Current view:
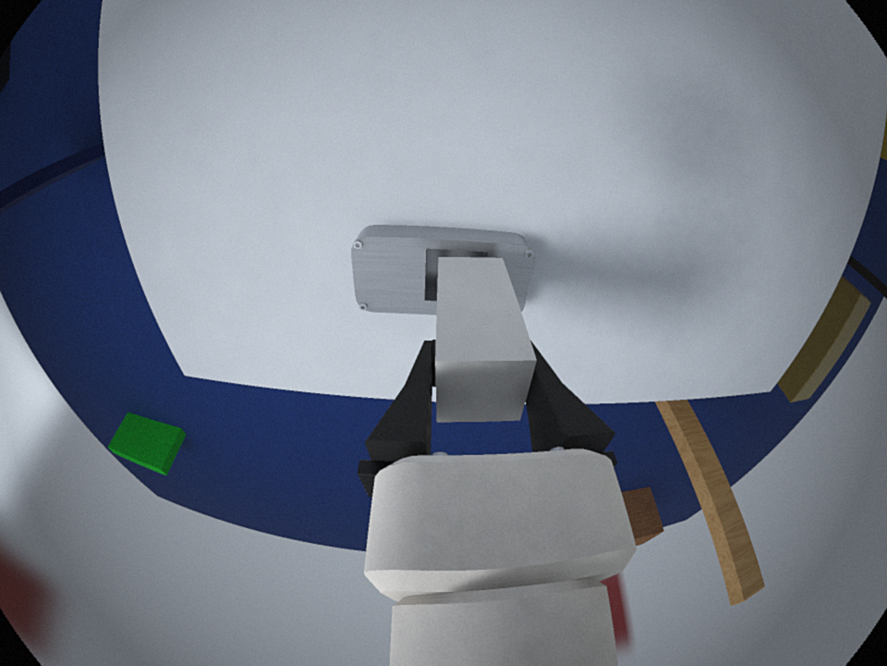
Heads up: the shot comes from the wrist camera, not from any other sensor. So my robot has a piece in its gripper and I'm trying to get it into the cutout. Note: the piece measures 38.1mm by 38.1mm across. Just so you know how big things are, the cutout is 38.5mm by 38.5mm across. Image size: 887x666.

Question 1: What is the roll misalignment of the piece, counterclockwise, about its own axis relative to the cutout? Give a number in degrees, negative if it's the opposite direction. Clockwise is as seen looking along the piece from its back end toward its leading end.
3

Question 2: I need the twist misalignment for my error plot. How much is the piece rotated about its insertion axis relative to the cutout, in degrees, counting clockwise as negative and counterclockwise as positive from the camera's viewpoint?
3°

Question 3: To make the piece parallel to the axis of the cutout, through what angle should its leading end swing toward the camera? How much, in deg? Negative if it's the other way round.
0

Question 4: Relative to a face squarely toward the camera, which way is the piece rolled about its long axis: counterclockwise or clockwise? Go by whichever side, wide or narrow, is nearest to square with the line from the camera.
clockwise
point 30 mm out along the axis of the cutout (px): [456, 302]
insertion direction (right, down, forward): [0.00, -0.62, 0.78]
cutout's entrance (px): [455, 277]
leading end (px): [469, 285]
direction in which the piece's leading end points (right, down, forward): [0.00, -0.62, 0.78]
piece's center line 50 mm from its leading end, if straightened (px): [475, 336]
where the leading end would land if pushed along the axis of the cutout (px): [468, 276]
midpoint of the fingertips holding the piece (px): [477, 351]
